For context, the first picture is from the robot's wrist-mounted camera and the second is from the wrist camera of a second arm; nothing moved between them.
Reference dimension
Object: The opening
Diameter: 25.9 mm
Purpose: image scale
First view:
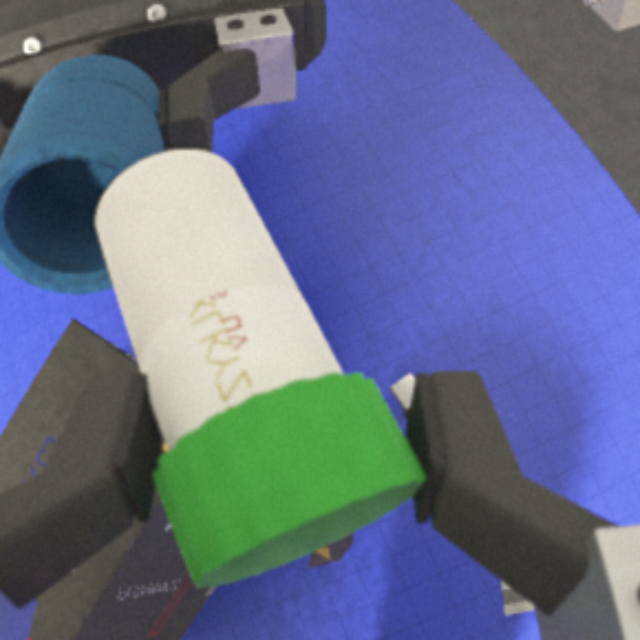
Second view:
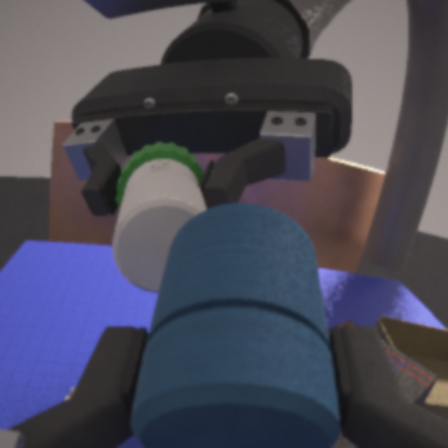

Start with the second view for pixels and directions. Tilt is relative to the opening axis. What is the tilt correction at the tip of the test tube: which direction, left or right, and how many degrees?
Left, 10°

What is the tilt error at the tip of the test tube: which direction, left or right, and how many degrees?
Right, 10°

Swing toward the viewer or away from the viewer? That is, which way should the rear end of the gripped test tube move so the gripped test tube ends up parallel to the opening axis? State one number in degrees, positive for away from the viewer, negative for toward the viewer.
-15

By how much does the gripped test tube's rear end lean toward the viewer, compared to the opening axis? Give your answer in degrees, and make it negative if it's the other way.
-15

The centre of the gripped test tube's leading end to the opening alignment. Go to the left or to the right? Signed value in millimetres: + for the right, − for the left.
18.2

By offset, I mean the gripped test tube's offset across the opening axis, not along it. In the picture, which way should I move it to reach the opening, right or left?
right
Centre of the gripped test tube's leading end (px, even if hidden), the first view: [167, 205]
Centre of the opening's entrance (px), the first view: [71, 226]
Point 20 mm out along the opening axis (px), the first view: [58, 307]
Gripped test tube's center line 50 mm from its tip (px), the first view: [288, 484]
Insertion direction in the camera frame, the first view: [-0.19, -0.79, 0.58]
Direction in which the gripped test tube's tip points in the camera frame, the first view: [-0.41, -0.83, 0.37]
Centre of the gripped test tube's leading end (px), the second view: [164, 250]
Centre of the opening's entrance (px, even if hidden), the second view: [242, 266]
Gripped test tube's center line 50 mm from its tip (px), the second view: [162, 189]
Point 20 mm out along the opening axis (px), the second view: [244, 217]
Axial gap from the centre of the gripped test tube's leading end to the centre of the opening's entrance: 3.5 mm
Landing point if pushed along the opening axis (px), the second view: [161, 260]
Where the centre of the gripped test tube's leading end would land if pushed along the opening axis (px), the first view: [167, 193]

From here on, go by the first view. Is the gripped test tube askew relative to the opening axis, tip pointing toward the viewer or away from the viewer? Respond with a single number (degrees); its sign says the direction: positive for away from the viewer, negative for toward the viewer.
-7

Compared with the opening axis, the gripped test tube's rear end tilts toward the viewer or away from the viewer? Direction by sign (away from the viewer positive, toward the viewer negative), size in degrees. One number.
7

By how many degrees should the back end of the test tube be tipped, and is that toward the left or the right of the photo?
16°, toward the left.

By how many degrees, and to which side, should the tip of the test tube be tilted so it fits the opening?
16° to the right
